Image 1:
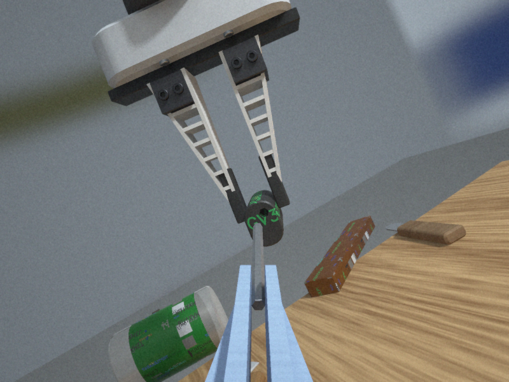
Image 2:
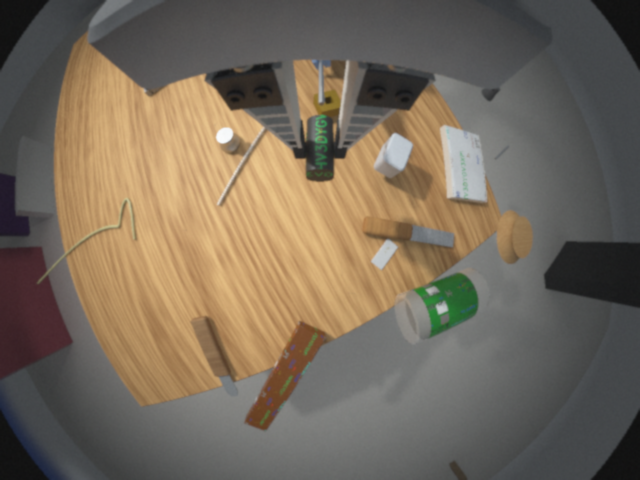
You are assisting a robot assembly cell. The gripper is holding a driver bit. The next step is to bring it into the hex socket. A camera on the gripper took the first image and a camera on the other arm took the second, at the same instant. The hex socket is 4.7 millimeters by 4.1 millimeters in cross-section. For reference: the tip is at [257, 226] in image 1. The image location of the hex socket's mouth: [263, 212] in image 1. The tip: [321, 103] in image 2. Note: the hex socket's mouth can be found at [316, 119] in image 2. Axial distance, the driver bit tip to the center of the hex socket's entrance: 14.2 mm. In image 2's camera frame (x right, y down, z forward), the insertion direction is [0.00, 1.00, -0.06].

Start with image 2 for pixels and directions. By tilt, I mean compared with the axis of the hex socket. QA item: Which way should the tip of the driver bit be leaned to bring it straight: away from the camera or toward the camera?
The tip should be leaned 9° away from the camera.
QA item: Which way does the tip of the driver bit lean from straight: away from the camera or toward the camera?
The tip leans 9° toward the camera.
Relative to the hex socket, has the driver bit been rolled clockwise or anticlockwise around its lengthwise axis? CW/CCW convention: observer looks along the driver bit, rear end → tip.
clockwise
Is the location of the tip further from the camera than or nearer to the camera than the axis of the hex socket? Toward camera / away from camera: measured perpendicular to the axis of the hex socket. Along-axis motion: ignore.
further
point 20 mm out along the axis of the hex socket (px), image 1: [262, 222]
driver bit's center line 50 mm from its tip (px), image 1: [258, 292]
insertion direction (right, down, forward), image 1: [0.07, -0.15, 0.99]
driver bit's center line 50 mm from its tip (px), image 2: [320, 63]
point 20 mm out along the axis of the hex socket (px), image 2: [316, 95]
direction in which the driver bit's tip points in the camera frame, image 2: [0.00, 0.98, -0.21]
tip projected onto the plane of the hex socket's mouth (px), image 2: [321, 121]
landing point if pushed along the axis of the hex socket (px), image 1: [259, 219]
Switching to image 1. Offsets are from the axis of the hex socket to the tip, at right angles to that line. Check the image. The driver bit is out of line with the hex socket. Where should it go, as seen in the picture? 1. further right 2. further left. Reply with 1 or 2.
1
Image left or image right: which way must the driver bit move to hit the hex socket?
Image right
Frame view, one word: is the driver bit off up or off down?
down
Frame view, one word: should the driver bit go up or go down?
up
